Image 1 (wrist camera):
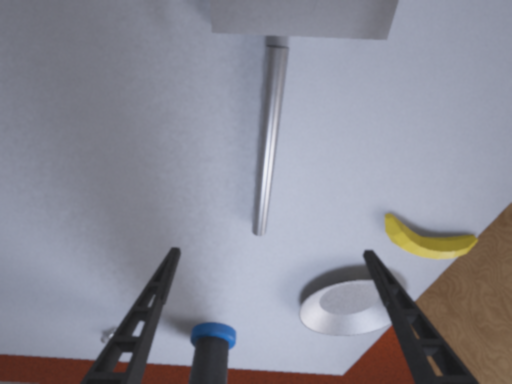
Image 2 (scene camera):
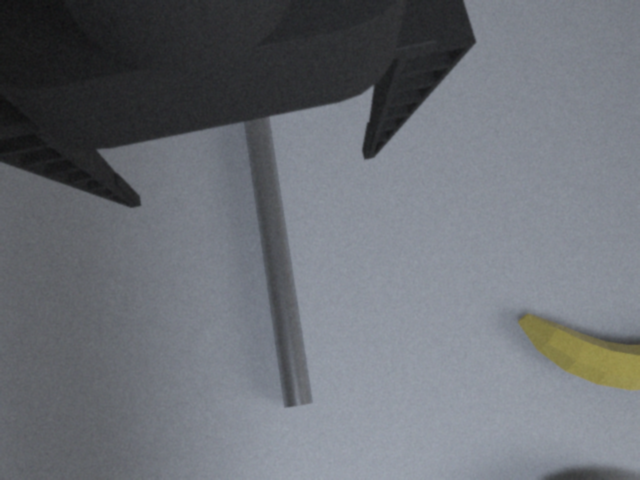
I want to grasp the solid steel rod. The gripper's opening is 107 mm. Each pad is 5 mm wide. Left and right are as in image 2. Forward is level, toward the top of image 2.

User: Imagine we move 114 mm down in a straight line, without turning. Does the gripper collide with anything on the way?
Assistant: No.
